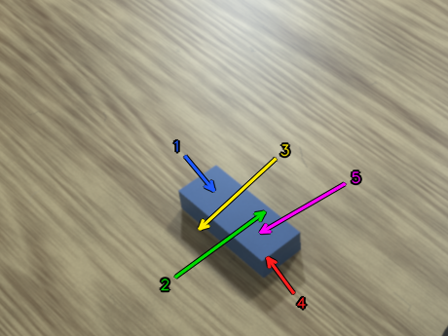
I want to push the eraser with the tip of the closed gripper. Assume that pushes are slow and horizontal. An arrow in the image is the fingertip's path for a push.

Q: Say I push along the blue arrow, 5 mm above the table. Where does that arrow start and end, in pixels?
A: From (185, 156) to (213, 190)

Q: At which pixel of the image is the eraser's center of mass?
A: (239, 219)

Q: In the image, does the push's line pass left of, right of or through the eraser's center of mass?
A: Through it

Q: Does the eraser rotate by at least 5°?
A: No.
